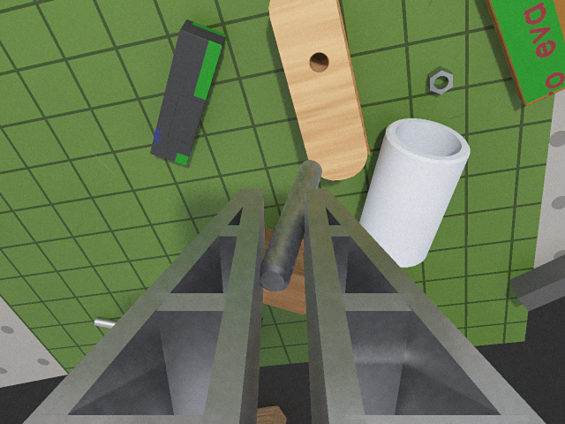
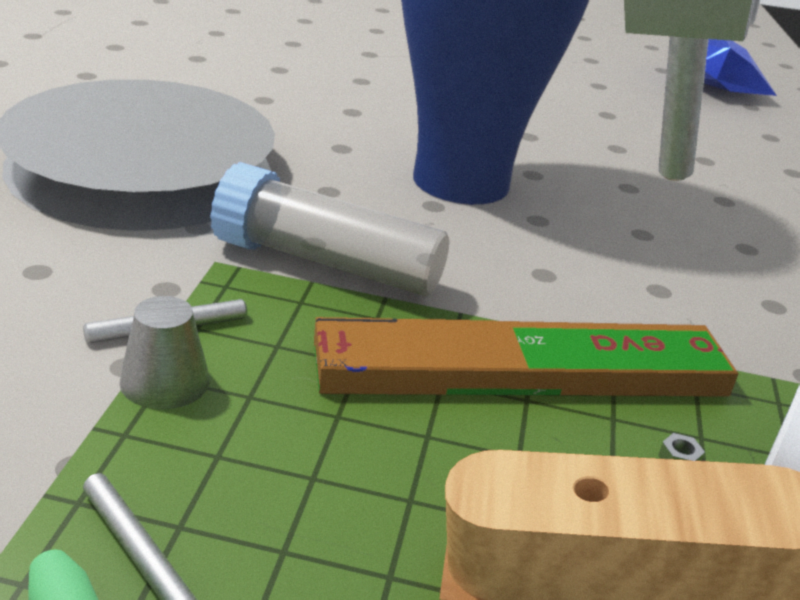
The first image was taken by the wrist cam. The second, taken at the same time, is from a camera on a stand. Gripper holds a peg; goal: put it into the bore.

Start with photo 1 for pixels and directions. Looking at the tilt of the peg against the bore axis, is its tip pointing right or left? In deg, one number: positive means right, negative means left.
6

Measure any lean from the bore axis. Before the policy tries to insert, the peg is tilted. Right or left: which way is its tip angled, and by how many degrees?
Right, 6 degrees

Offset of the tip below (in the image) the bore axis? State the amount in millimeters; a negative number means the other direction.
10.0
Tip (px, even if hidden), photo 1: (311, 169)
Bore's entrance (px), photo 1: (319, 62)
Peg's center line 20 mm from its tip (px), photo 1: (298, 206)
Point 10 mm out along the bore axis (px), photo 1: (318, 69)
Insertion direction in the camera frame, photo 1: [0.09, -0.49, 0.87]
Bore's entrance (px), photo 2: (591, 488)
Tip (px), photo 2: (675, 174)
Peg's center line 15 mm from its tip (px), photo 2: (683, 93)
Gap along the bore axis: 74.7 mm
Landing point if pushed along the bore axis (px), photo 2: (638, 499)
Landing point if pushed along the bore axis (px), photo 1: (318, 89)

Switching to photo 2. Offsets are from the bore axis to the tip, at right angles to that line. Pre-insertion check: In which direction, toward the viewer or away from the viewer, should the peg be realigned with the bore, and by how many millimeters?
Away from the viewer, 1.3 mm

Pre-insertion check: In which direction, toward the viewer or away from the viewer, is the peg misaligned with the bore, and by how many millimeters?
Toward the viewer, 1.3 mm

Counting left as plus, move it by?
9.9 mm

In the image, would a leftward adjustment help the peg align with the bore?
Yes
